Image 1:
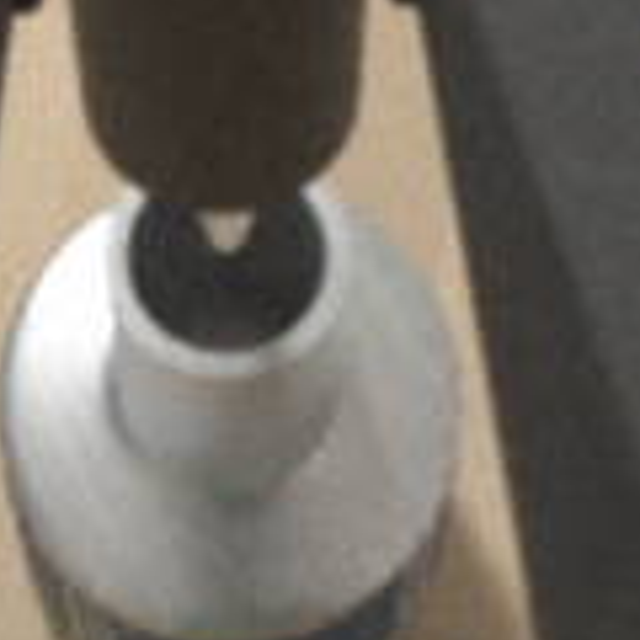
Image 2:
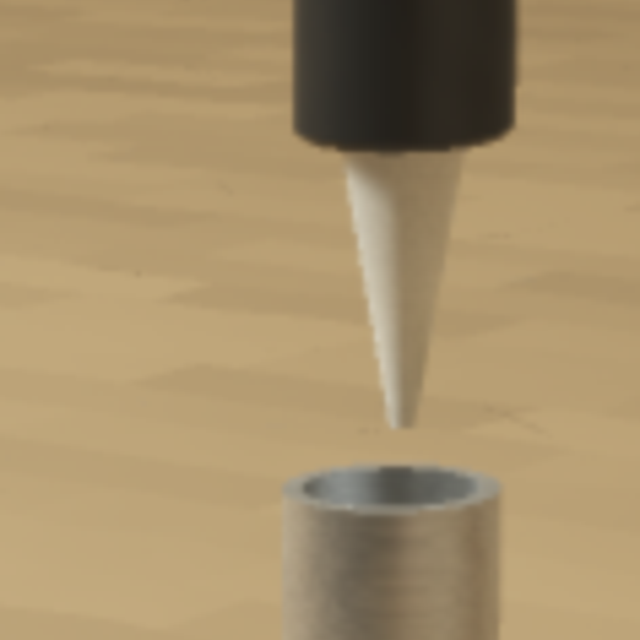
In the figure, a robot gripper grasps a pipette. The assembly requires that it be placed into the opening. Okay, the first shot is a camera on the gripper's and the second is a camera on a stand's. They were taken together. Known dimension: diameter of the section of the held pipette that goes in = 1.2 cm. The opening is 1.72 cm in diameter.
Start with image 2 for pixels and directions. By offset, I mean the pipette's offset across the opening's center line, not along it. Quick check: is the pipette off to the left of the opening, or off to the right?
It's off to the right.
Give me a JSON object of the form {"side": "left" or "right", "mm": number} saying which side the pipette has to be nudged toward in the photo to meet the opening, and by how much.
{"side": "left", "mm": 1.1}
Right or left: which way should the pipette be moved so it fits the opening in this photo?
left
